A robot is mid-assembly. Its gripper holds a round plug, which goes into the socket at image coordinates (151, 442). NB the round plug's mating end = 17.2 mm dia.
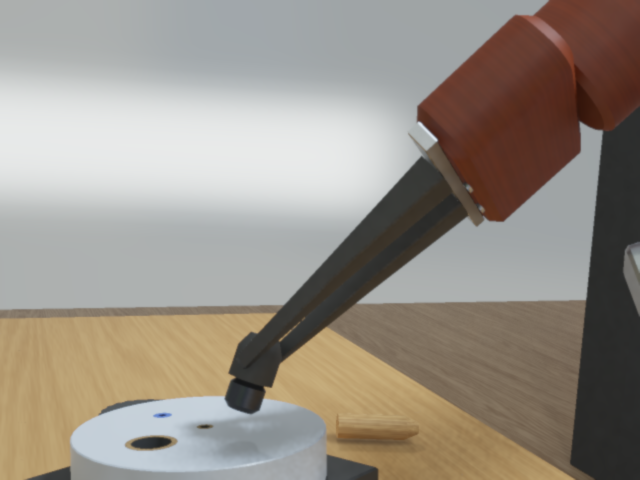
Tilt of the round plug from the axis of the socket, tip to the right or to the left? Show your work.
Tip at [240, 409]
20 mm back along its center line: [254, 367]
If it were straight, that would be at [239, 366]
The difference has a component of 15.2 px to the right
At about 2.21 px/mm, that's 15.2 / 2.21 = 6.9 mm
Its tail end leans asin(6.9 / 20) = 20° that way, so its tip points to the left
Answer: Left
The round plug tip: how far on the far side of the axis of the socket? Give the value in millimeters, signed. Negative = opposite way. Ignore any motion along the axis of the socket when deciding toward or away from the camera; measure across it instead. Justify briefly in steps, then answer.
Tip at [240, 409], socket at [151, 442]
Gap along the axis ≈ 11.3 mm
Pushed straight in, it lands at [240, 434]
Its miss has a component of 3.4 px further from the camera
Scale that way ≈ 0.67 px/mm
Offset = 3.4 / 0.67 = 5.1 mm
Answer: 5.1
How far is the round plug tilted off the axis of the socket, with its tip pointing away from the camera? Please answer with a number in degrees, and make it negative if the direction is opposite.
-6
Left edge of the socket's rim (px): [130, 443]
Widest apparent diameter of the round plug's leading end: 26 px
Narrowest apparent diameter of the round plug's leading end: 3 px
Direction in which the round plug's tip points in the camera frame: [-0.32, 0.94, -0.10]
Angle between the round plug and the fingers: 31°
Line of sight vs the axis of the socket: 73°
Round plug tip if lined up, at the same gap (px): [150, 417]
